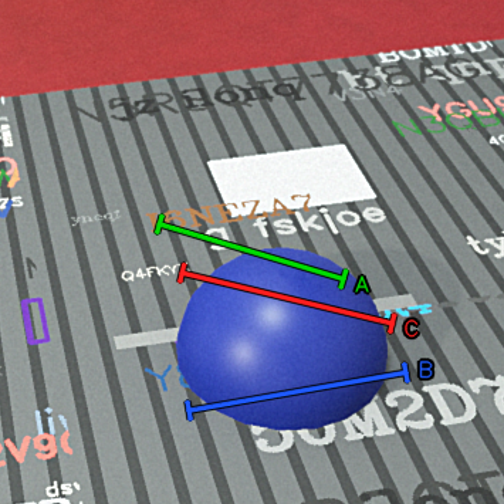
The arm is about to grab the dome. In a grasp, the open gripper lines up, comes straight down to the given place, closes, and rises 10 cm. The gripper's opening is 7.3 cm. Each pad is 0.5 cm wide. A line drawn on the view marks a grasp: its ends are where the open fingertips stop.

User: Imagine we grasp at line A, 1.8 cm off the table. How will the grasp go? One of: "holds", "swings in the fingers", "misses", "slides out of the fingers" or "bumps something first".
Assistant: bumps something first
